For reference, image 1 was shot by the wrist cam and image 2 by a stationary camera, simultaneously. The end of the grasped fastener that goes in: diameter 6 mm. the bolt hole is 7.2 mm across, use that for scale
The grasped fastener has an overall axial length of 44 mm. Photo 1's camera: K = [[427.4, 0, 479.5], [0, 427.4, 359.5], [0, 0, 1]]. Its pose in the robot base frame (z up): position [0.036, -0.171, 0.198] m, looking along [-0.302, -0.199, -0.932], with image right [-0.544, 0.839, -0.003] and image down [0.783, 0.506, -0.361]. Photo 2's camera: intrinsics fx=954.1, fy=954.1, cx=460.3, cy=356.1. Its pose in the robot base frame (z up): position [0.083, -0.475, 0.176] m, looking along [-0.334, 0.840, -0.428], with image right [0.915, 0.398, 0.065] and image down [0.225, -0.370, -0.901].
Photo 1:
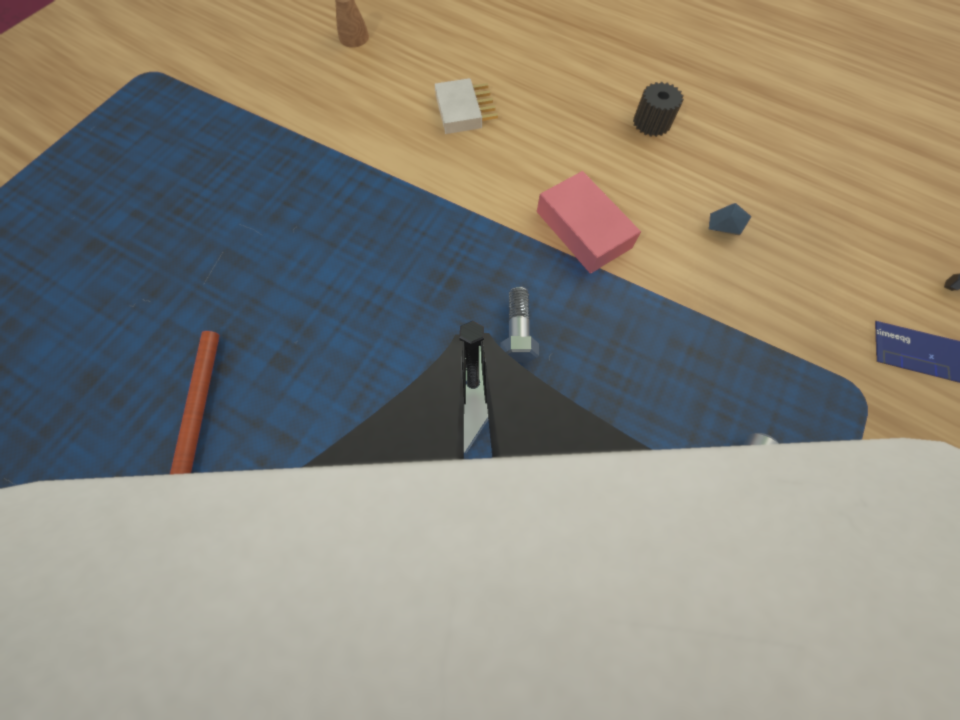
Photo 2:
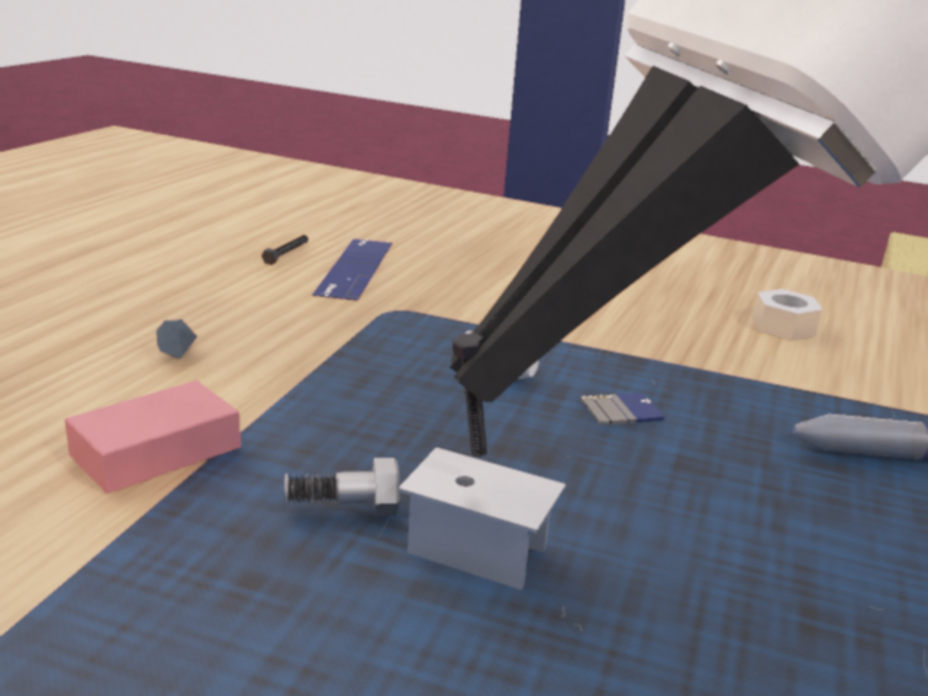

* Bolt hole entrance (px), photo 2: x=465, y=481
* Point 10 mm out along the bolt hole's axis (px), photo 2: x=467, y=456
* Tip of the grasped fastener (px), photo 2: x=479, y=453
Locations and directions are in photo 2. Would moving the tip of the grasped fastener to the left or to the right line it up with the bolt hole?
Left
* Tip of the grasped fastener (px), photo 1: x=473, y=383
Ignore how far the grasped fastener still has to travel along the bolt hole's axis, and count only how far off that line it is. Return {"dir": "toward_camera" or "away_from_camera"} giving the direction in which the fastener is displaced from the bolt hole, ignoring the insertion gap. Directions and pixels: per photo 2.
{"dir": "away_from_camera"}
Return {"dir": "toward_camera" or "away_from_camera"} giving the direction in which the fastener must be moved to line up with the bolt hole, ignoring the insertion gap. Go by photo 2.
{"dir": "toward_camera"}
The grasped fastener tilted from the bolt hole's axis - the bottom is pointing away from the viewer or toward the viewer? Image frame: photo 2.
Away
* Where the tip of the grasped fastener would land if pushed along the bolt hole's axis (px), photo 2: x=476, y=480
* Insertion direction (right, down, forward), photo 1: [0.00, 0.36, 0.93]
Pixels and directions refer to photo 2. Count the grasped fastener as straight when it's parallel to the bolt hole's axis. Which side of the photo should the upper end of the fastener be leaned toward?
The right.
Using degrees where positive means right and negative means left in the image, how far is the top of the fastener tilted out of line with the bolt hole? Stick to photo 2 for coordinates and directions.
-9°
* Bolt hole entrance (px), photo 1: x=473, y=382
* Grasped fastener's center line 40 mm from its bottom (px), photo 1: x=471, y=337
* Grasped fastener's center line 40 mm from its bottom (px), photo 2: x=469, y=350
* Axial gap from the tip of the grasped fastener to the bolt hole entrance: 11 mm
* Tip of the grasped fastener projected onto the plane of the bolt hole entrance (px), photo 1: x=473, y=390
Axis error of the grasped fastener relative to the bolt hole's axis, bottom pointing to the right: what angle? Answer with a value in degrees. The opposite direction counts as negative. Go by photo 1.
-1
